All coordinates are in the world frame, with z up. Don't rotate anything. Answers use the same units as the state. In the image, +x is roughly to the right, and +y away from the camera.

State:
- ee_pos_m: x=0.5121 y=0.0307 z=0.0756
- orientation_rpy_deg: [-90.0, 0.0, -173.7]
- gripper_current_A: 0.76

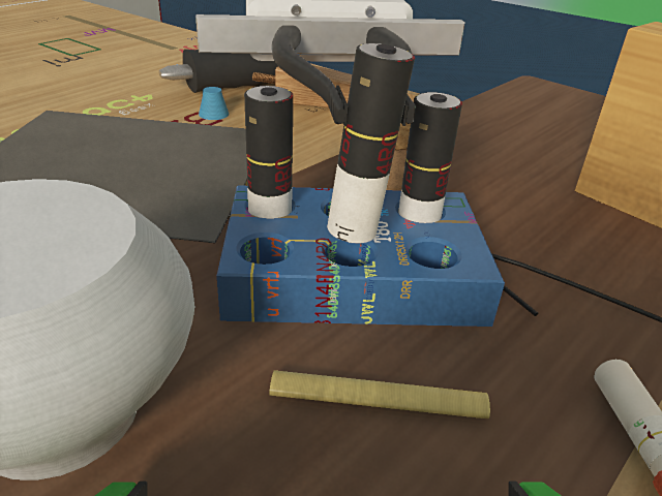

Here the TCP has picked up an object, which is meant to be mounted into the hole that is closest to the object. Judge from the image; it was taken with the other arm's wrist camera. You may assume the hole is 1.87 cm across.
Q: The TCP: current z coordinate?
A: 0.0756 m
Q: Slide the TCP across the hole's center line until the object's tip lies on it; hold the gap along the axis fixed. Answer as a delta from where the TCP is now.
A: x=-0.0001 y=0.0000 z=0.0000
